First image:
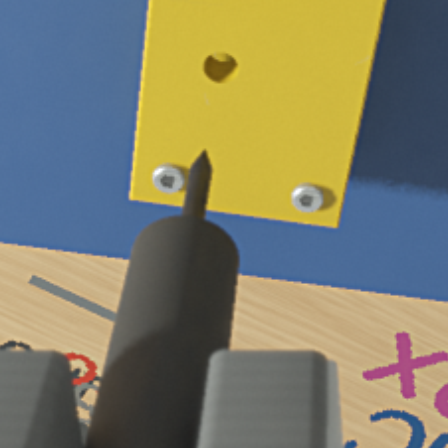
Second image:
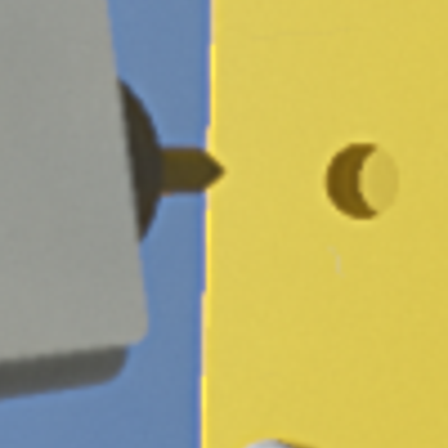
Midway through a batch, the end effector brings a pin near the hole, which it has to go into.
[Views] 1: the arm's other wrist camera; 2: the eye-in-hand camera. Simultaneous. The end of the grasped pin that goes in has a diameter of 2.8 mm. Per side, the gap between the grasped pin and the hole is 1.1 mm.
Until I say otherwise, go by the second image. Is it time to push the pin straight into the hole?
Yes. It's lined up and straight, so guide it straight in.
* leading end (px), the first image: (204,150)
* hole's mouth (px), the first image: (220,67)
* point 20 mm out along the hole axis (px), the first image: (206,146)
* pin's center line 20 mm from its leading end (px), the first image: (186,252)
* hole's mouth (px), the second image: (361,181)
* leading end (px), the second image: (223,170)
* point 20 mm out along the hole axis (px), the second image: (237,182)
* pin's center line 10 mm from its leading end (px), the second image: (150,171)
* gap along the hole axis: 21.9 mm
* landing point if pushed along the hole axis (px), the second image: (361,170)
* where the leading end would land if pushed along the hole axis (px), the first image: (220,63)
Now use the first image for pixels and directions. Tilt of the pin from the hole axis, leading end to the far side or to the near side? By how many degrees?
0.1 degrees to the near side
